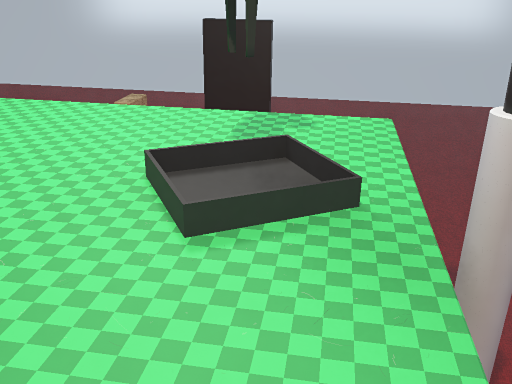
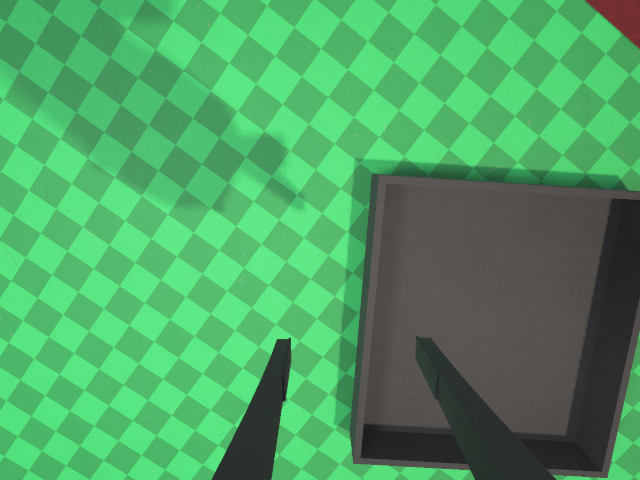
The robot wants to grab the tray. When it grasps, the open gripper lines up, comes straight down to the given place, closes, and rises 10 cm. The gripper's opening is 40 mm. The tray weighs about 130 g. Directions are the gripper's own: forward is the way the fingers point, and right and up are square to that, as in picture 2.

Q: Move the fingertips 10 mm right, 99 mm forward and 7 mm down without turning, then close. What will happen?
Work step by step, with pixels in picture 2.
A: Open fingertips: [322, 281] and [393, 280]
Their height above the table: 21 mm
Way in: clear.
The fingers overlap it by 8 mm from their tips.
Width at the pads: 4 mm
Once gripped, the pads press on it head-on.
Weight: about 130 g
Center of mass: [486, 322], 77 mm horizontally from the middle of where it's gripped
The pads can hold that.
Answer: It's held firmly, and lifts cleanly.
